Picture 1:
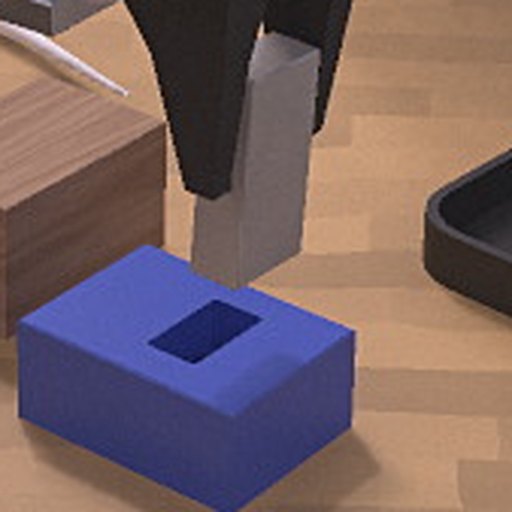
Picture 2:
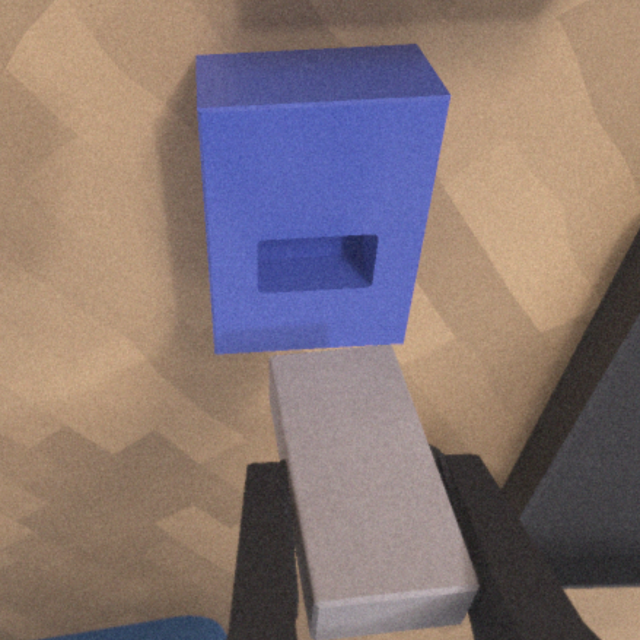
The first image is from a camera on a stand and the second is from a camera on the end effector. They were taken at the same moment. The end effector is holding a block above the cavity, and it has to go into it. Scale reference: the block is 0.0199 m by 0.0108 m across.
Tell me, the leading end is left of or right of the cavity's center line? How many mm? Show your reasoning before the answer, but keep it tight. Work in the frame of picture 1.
Leading end at (245, 263), cavity at (205, 331)
Gap along the axis ≈ 17.3 mm
Pushed straight in, it lands at (242, 347)
Its miss has a component of 37.8 px right
Scale that way ≈ 5.5 px/mm
Offset = 37.8 / 5.5 = 6.9 mm
Answer: 6.9 mm right
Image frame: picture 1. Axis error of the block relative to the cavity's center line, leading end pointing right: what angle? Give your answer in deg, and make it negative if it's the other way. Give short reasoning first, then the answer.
Leading end at (245, 263)
30 mm back along its center line: (259, 111)
If it were straight, that would be at (249, 112)
The difference has a component of 9.0 px right
At about 5.71 px/mm, that's 9.0 / 5.71 = 1.6 mm
Its rear end leans asin(1.6 / 30) = 3° that way, so its leading end points left
Answer: -3
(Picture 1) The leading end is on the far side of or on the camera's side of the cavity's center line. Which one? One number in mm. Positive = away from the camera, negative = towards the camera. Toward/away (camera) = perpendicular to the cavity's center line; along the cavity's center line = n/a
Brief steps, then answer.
Picture 1: leading end at (245, 263), cavity at (205, 331)
Picture 2: leading end at (328, 370), cavity at (316, 264)
Let g be the gap along the axis, d the offset away from picture 1's camera, and s the offset to the right in picture 1
s ≈ 6.9 mm
In picture 1 it looks 12.1 mm out along the axis: 0.85 g + 0.52 d = 12.1
In picture 2 it looks -1.9 mm across the axis (right is positive): 0.91 d + 0.41 s = -1.9
Solving: g = 17.4 mm, d = -5.2 mm
Answer: -5.2
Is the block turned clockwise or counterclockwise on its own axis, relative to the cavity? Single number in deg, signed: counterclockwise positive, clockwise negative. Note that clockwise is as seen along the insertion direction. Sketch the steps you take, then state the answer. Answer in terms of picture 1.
Across its leading end, its midline runs from (223, 253) to (267, 272)
Matched to the cavity, that would run from (224, 253) to (266, 272)
So it's rolled about 1° counterclockwise
Answer: 1
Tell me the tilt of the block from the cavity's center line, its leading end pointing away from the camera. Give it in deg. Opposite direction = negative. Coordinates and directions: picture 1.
-1
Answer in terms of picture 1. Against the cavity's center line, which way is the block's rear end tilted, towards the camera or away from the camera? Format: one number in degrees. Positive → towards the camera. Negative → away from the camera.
-1
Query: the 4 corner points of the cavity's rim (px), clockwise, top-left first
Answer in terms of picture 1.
(145, 343), (215, 298), (264, 318), (194, 365)
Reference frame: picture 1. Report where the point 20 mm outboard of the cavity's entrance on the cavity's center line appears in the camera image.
(207, 234)
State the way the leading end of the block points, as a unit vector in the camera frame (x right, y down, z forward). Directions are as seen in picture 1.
[-0.08, 0.94, 0.34]
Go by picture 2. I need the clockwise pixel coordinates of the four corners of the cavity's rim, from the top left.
(257, 240), (379, 233), (371, 287), (257, 293)
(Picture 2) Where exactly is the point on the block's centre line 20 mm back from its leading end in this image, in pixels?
(355, 473)
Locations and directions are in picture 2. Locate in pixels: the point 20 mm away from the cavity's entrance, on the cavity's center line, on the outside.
(334, 343)
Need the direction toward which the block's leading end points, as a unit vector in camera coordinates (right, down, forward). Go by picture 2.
[-0.10, -0.70, 0.71]
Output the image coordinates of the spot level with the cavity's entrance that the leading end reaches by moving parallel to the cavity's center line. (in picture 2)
(314, 302)
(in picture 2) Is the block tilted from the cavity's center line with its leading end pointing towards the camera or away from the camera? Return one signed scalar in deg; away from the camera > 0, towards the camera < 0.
-2
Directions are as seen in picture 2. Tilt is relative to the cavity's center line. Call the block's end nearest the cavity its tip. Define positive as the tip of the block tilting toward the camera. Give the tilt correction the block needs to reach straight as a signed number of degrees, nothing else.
-2
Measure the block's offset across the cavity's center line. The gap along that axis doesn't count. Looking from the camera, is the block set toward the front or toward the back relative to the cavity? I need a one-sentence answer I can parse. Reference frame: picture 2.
It is set toward the back.
